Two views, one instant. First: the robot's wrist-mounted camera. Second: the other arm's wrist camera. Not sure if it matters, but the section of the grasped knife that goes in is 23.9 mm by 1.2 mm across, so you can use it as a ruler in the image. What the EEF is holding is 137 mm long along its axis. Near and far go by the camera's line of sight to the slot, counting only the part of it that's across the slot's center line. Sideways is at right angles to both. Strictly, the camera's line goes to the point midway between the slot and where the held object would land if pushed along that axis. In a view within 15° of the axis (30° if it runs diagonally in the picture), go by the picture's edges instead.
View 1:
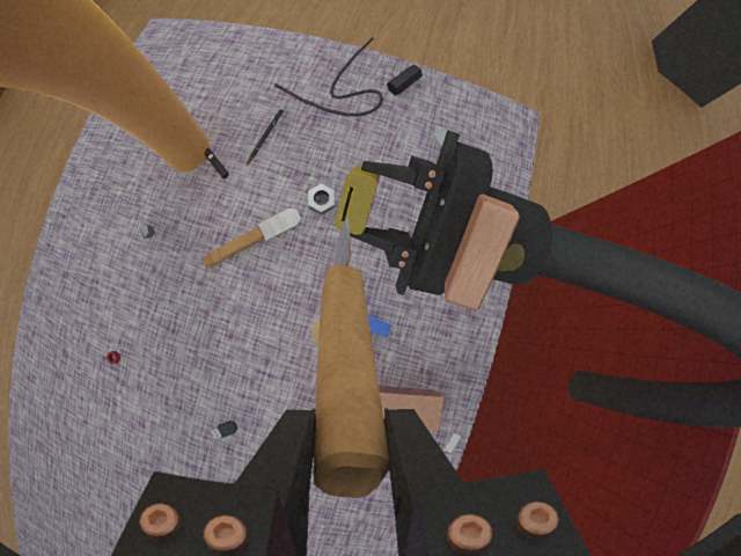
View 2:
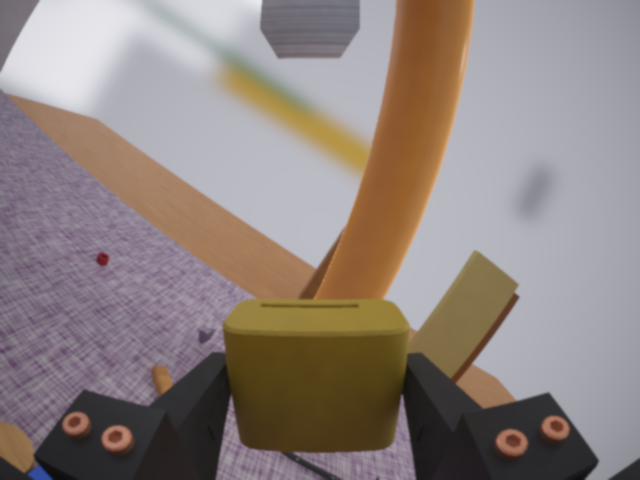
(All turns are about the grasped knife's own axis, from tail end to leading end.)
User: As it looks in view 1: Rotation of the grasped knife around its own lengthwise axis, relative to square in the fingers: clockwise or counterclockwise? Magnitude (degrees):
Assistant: Clockwise, 16°

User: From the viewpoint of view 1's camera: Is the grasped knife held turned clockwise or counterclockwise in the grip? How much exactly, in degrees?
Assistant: Clockwise, 16°
